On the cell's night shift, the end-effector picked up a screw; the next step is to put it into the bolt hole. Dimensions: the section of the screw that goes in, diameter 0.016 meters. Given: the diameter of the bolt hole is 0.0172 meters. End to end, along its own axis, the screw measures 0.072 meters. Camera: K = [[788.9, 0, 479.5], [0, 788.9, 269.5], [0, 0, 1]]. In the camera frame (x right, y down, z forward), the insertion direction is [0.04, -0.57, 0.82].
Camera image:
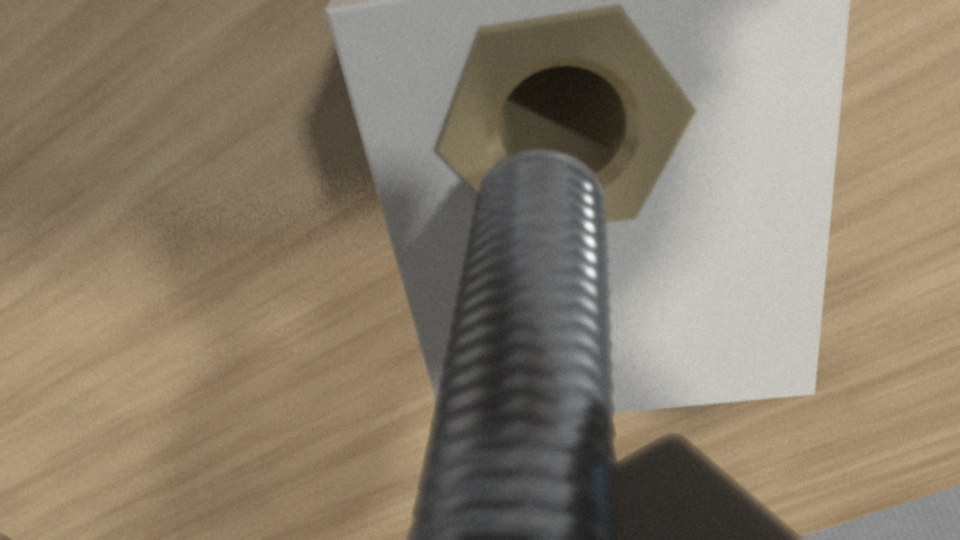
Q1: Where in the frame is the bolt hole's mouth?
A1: x=563, y=132
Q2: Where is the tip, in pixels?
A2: x=541, y=203
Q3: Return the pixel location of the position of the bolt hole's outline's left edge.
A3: x=499, y=138
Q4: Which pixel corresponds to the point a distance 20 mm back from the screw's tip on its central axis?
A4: x=531, y=311
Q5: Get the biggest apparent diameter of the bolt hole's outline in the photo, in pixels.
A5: 130
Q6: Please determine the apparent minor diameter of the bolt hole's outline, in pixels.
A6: 117
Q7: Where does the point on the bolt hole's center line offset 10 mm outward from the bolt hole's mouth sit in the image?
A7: x=566, y=167
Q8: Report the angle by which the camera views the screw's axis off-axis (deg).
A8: 33
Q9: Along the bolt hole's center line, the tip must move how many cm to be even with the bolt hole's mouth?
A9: 1.41 cm
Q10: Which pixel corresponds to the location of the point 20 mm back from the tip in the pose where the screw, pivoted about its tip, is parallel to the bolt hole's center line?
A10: x=545, y=303
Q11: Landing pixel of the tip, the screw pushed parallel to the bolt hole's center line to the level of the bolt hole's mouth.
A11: x=538, y=151
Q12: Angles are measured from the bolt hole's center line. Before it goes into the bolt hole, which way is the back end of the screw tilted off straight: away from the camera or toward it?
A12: The back end is tilted 3° away from the camera.
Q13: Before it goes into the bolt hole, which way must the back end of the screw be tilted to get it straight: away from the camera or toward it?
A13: The back end must be tilted 3° toward the camera.
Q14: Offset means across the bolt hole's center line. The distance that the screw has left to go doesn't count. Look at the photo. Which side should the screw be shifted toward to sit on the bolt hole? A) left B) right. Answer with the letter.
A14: B
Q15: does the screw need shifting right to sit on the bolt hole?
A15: yes
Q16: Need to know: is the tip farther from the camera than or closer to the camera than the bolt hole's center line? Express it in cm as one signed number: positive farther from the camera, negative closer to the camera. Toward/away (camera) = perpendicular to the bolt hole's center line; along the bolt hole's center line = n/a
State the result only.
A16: 0.25
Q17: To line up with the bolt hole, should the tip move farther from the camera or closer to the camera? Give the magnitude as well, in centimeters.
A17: 0.25 cm closer
